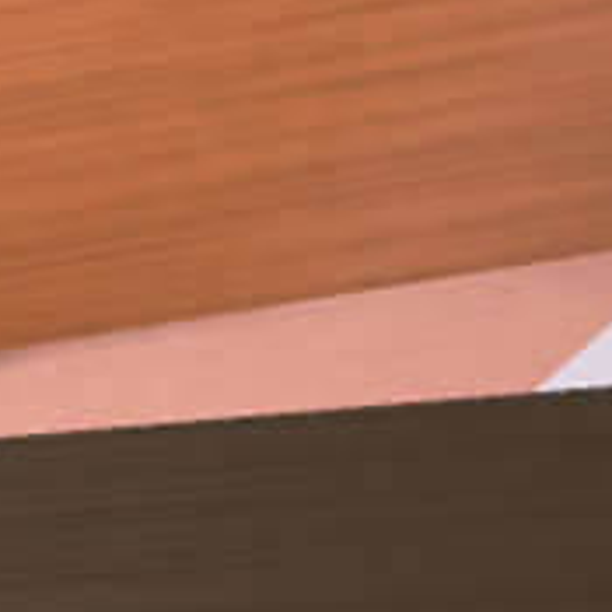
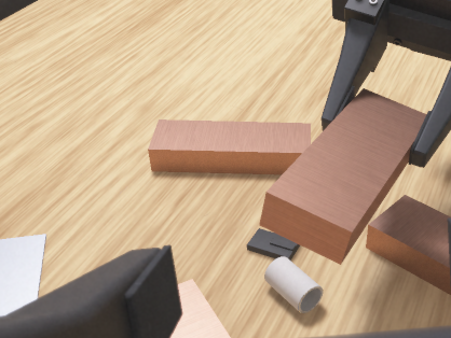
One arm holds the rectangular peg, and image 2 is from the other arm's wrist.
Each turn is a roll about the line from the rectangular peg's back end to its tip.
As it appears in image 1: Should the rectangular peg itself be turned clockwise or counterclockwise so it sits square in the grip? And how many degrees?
Clockwise, 4°
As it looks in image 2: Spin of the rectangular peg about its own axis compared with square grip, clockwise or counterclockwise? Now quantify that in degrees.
Clockwise, 4°
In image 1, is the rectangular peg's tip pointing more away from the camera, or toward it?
Away
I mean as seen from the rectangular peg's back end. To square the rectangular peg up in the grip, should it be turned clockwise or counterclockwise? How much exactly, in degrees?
Clockwise, 4°
